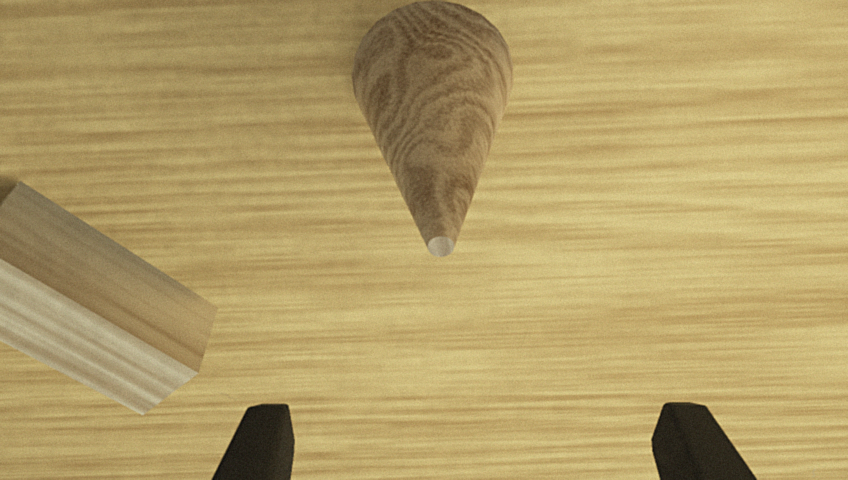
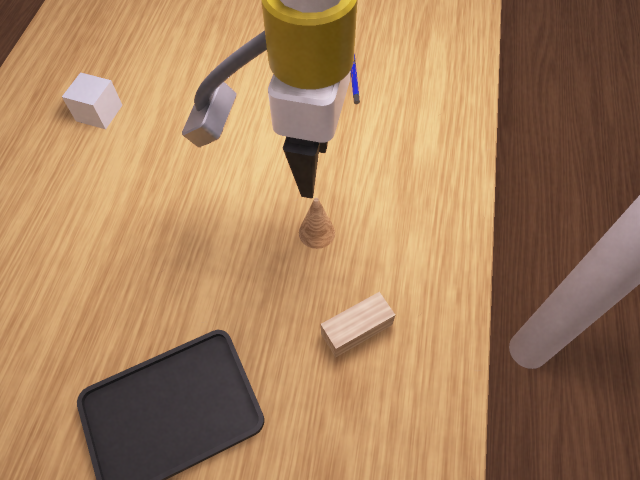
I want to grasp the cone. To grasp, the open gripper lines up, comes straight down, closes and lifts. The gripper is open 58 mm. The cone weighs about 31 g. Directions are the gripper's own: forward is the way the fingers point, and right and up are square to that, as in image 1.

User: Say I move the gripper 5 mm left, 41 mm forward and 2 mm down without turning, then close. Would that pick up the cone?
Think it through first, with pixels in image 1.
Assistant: Open fingertips: [297, 262] and [579, 262]
Their height above the table: 83 mm
Way in: clear.
Between the pads: nothing. They close 6 mm short of it.
Answer: No.
